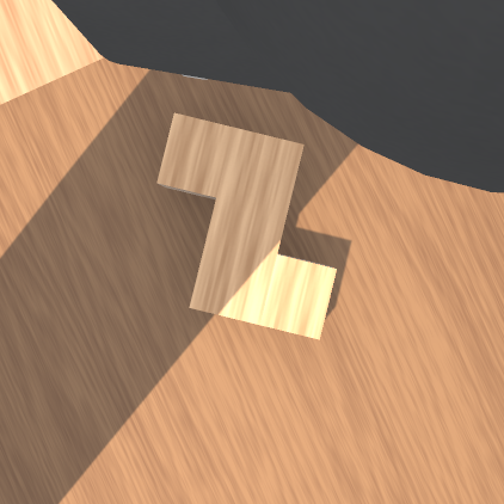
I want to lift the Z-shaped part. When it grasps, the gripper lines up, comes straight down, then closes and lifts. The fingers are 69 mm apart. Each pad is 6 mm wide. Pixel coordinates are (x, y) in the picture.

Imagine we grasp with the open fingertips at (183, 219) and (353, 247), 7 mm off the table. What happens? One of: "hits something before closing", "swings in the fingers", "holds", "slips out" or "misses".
holds
